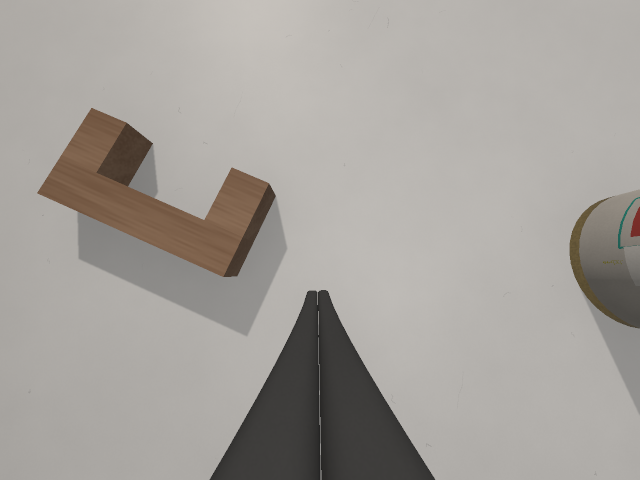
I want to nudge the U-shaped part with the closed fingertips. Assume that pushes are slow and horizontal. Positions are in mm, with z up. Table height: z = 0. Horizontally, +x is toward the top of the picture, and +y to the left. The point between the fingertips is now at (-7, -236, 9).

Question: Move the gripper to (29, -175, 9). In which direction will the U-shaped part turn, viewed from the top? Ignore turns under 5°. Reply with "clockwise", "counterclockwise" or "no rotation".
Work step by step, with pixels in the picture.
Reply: The push goes from (317, 299) to (200, 226).
In the picture, it goes mostly left.
The center of mass is at (161, 203).
The push's line passes through the center of mass.
Pushing left, through the center of mass, slides it with almost no turn.
Answer: no rotation
